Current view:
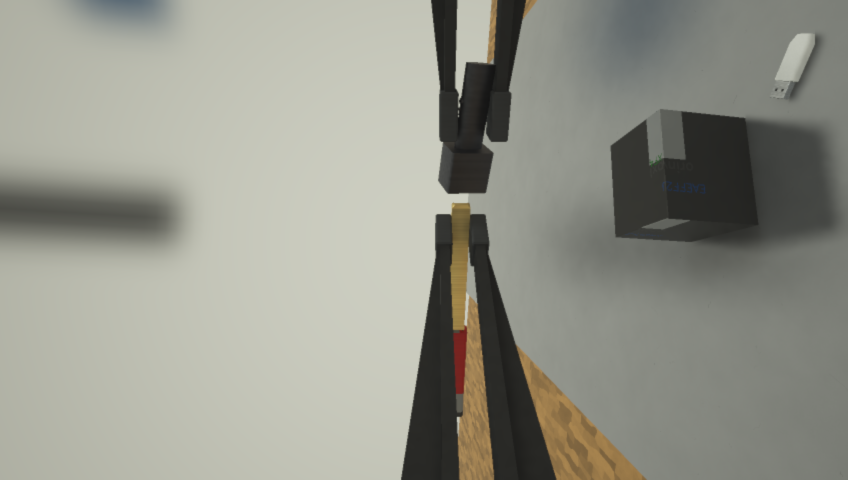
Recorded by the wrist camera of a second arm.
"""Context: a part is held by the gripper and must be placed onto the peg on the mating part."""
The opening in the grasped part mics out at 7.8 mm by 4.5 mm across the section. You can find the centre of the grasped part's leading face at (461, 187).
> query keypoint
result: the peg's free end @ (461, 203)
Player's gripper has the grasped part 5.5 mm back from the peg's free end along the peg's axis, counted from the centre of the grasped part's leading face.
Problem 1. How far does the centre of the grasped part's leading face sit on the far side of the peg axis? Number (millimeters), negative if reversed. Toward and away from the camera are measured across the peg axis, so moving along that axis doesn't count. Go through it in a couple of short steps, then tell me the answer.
Leading end at (461, 187), peg at (461, 203)
Gap along the axis ≈ 5.5 mm
Pushed straight on, it lands at (461, 199)
Its miss has a component of 4.0 px to the far side
Scale that way ≈ 1.06 px/mm
Offset = 4.0 / 1.06 = 3.8 mm
Answer: 3.8

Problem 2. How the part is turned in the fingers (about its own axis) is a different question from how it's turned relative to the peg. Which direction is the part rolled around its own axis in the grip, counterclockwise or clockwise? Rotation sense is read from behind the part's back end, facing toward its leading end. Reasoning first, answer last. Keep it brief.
Across its leading end, its midline runs from (442, 187) to (480, 186)
Square in the fingers, that would run from (441, 184) to (482, 189)
So it's rolled about 16° counterclockwise
Answer: counterclockwise

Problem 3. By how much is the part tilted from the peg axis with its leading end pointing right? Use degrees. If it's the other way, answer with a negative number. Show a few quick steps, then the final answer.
Leading end at (461, 187)
30 mm back along its center line: (474, 108)
If it were straight, that would be at (464, 107)
The difference has a component of 9.4 px right
At about 2.84 px/mm, that's 9.4 / 2.84 = 3.3 mm
Its back end leans asin(3.3 / 30) = 6° that way, so its leading end points left
Answer: -6

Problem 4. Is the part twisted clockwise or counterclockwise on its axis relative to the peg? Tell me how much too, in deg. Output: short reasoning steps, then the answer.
Across its leading end, its midline runs from (442, 187) to (480, 186)
Matched to the peg, that would run from (441, 184) to (482, 189)
So it's rolled about 16° counterclockwise
Answer: 16° counterclockwise

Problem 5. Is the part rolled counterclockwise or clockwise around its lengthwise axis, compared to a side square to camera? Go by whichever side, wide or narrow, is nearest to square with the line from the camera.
counterclockwise
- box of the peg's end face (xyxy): [452, 202, 470, 205]
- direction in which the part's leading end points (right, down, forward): [-0.11, 0.85, 0.51]
